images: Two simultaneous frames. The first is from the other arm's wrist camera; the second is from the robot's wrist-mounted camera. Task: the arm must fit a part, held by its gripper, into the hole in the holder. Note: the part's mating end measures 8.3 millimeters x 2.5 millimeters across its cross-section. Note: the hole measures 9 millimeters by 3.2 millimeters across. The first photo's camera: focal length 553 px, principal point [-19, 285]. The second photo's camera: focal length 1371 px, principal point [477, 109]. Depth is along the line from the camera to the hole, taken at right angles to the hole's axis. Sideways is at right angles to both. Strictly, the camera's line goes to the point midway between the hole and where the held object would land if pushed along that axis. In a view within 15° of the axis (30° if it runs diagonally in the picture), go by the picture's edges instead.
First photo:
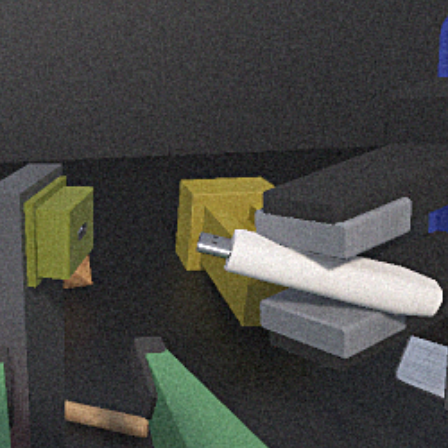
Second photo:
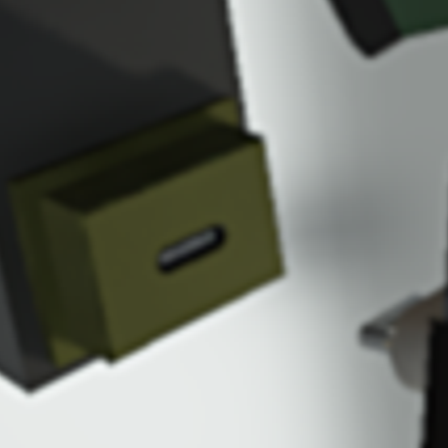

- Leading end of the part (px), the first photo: [198, 241]
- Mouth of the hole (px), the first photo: [82, 231]
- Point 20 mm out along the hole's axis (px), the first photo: [165, 236]
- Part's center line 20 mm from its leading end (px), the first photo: [293, 264]
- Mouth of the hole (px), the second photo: [192, 248]
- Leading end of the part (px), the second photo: [390, 320]
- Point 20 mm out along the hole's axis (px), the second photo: [315, 305]
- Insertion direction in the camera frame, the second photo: [-0.72, -0.20, 0.67]
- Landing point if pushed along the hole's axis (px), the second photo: [213, 242]
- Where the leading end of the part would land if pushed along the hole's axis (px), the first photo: [79, 233]

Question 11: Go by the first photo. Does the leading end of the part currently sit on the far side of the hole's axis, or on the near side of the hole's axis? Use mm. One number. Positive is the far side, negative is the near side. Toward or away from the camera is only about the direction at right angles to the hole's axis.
-2.6

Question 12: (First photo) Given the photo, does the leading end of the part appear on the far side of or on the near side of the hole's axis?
Near side

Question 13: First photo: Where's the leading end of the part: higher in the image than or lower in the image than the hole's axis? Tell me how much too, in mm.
0.5 mm lower

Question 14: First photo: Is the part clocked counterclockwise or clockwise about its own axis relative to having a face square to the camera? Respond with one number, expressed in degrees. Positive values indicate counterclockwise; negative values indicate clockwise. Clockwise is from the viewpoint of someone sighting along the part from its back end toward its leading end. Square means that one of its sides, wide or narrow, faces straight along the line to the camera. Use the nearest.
21

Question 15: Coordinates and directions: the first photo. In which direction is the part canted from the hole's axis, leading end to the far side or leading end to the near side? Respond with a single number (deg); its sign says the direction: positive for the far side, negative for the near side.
-5

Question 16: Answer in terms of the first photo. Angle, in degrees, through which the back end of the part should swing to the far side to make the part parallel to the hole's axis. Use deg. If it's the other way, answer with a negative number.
-5
